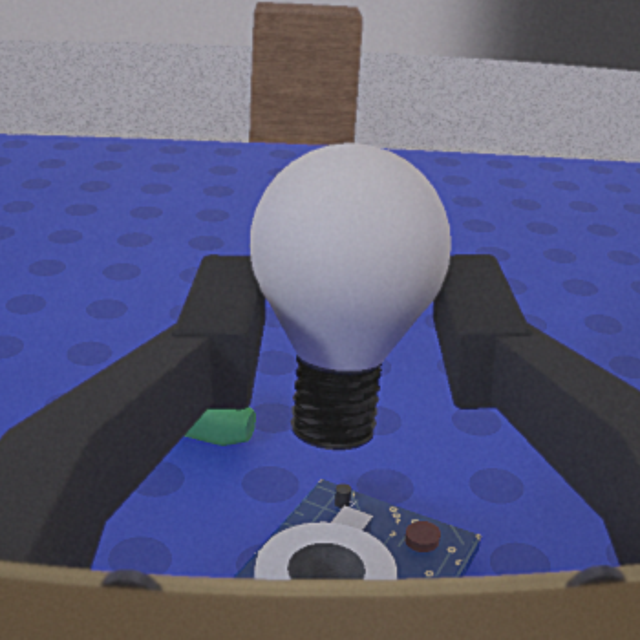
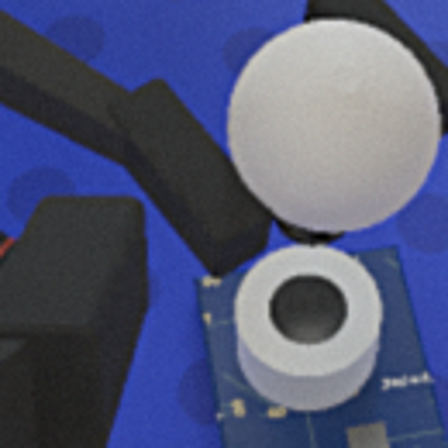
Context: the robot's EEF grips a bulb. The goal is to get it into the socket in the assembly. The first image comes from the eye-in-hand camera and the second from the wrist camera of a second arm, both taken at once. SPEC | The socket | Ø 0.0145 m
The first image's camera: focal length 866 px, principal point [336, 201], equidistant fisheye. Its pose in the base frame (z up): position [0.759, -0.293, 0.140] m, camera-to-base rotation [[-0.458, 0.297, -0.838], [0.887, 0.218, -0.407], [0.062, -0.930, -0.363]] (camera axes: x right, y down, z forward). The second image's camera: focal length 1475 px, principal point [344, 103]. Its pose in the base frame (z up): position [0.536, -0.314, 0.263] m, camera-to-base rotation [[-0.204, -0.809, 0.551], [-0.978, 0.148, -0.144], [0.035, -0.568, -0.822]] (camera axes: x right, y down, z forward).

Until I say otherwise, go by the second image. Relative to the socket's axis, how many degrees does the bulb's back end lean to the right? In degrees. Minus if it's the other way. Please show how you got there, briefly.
Lower end at [311, 209]
30 mm back along its center line: [332, 131]
If it were straight, that would be at [315, 104]
The difference has a component of 18.0 px to the right
At about 6.9 px/mm, that's 18.0 / 6.9 = 2.6 mm
Its back end leans asin(2.6 / 30) = 5° that way, so its lower end points to the left
Answer: 5
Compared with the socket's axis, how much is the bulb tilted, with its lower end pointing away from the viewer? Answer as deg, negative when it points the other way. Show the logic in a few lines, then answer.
If it were straight, the bulb would be seen about 31° from end-on
It's seen about 23° from end-on
Its back end leans 31 - 23 = 8° toward the viewer, so its lower end points away from the viewer
Answer: 8
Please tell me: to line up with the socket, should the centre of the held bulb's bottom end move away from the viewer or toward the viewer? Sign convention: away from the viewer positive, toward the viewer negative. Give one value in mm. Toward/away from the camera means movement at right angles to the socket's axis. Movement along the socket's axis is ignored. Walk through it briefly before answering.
The second image: lower end at [311, 209], socket at [308, 308]
The first image: lower end at [332, 432], socket at [326, 569]
Let g be the gap along the axis, d the offset away from the second image's camera, and s the offset to the right in the second image
s ≈ 0.0 mm
In the second image it looks 16.0 mm out along the axis: 0.45 g + 0.89 d = 16.0
In the first image it looks 22.4 mm out along the axis: 0.7 g - 0.57 d + 0.43 s = 22.4
Solving: g = 33.0 mm, d = 1.3 mm
Answer: -1.3
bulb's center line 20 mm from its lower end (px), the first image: [343, 317]
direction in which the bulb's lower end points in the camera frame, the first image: [-0.09, 0.98, 0.20]
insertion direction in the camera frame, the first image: [-0.06, 0.93, 0.36]
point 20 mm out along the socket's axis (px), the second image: [310, 255]
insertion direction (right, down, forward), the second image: [-0.04, 0.57, 0.82]
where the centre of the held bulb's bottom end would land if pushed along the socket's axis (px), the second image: [308, 302]
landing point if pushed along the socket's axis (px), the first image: [321, 572]
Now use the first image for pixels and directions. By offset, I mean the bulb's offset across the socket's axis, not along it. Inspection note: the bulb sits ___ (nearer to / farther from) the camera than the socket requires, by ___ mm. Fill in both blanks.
Nearer to, 1.0 mm
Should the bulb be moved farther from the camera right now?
Yes
